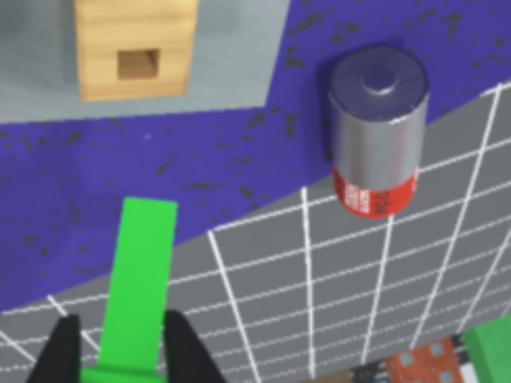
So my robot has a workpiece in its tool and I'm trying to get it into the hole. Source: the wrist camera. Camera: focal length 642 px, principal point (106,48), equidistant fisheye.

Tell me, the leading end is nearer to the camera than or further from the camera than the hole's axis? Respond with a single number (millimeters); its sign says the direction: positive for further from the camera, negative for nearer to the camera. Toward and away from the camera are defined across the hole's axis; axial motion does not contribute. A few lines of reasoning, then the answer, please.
Leading end at (150,210), hole at (138,65)
Gap along the axis ≈ 41.6 mm
Pushed straight in, it lands at (129,68)
Its miss has a component of 2.2 px further from the camera
Scale that way ≈ 2.85 px/mm
Offset = 2.2 / 2.85 = 0.8 mm
Answer: 0.8

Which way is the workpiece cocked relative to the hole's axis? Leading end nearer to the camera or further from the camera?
nearer

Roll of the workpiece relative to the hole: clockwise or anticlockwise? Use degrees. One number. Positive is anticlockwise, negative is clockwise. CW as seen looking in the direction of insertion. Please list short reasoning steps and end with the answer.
Across its leading end, its midline runs from (125,208) to (175,213)
Matched to the hole, that would run from (125,207) to (175,213)
So it's rolled about 2° anticlockwise
Answer: 2

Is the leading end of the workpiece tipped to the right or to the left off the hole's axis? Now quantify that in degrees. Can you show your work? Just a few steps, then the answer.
Leading end at (150,210)
30 mm back along its center line: (130,350)
If it were straight, that would be at (170,346)
The difference has a component of 40.7 px to the left
At about 5.51 px/mm, that's 40.7 / 5.51 = 7.4 mm
Its rear end leans asin(7.4 / 30) = 14° that way, so its leading end points to the right
Answer: 14° right

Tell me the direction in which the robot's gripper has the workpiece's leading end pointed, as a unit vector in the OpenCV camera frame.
[0.16, -0.74, 0.66]

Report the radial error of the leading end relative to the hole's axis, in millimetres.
2.4
